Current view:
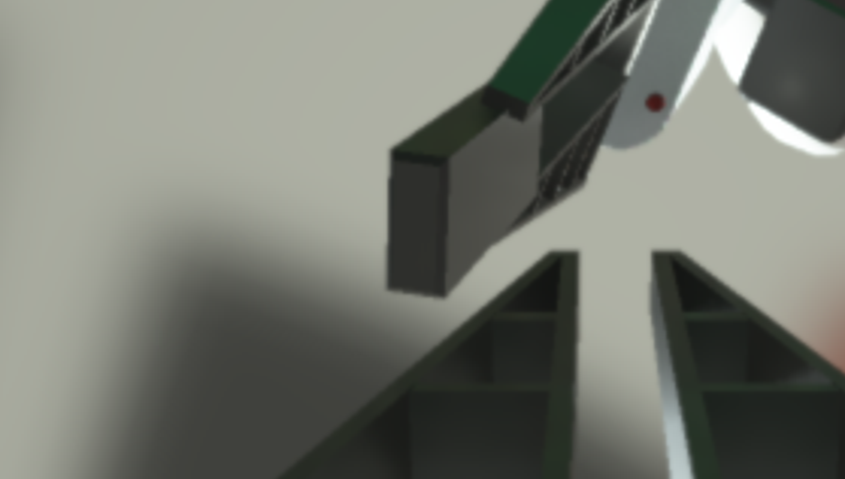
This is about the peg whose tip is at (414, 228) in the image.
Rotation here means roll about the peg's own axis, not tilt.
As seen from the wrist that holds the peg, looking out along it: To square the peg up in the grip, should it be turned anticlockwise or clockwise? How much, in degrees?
Anticlockwise, 18°
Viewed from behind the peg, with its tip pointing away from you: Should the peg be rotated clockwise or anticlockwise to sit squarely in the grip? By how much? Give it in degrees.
Anticlockwise, 18°
